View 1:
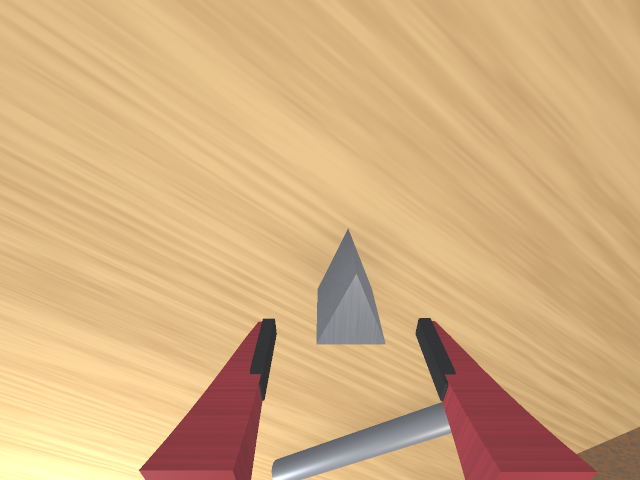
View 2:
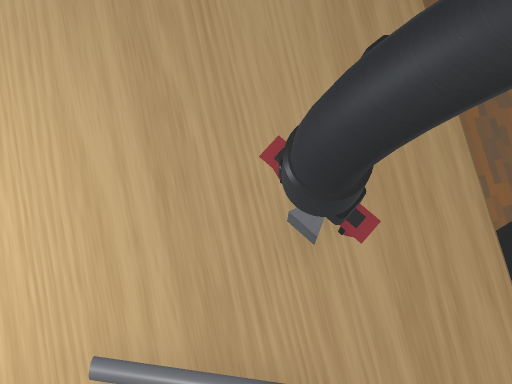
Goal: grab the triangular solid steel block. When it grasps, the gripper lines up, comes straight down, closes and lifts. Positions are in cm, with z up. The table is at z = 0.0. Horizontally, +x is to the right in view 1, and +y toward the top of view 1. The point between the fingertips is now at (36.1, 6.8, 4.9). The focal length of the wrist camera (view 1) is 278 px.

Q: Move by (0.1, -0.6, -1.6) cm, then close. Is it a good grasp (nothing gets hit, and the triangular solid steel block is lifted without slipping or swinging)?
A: Yes

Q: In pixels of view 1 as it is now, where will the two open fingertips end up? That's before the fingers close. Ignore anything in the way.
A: (282, 311) and (406, 310)

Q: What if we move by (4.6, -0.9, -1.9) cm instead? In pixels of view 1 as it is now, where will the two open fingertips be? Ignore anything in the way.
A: (371, 311) and (492, 311)
